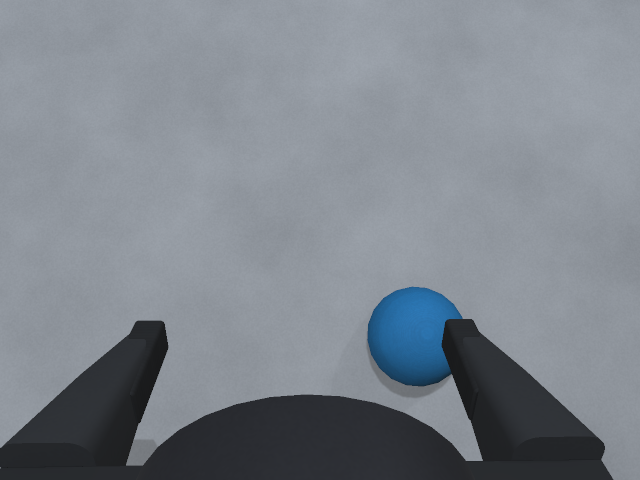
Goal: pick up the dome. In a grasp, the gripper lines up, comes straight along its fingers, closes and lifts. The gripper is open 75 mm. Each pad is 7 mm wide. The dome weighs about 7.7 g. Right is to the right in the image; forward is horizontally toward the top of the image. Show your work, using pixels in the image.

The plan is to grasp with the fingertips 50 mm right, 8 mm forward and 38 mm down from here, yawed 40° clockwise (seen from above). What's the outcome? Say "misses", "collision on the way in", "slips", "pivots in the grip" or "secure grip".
Open fingertips: (364, 247) and (533, 385)
Their height above the table: 13 mm
Way in: clear.
The fingers overlap it by 9 mm from their tips.
They meet a corner or a slope.
That's too steep for friction to hold.
Answer: slips
